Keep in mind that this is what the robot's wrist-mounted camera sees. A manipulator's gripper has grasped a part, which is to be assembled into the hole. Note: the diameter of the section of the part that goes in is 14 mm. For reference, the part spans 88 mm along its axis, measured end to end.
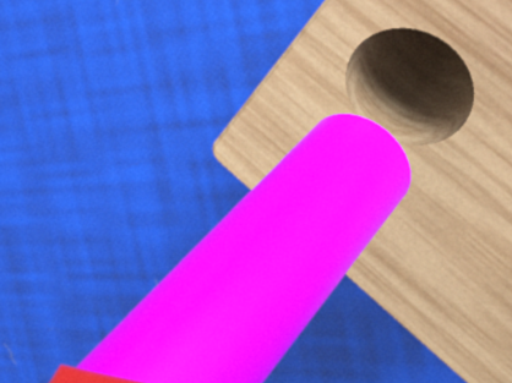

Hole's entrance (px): (407, 87)
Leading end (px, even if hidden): (360, 158)
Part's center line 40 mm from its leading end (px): (180, 366)
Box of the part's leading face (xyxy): [317, 116, 407, 199]
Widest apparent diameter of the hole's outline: 132 px
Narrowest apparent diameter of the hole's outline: 113 px
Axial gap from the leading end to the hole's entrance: 15.7 mm
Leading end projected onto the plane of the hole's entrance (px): (396, 110)
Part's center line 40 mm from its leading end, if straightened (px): (219, 347)
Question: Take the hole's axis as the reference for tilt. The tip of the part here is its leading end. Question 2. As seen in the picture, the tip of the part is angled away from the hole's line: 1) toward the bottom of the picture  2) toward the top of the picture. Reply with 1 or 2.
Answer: 2
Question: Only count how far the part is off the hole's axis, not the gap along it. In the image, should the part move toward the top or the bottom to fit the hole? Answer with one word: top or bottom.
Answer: top
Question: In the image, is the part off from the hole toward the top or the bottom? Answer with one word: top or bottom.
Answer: bottom
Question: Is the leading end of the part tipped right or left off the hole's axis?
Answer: Right
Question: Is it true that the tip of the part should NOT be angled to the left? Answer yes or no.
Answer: no
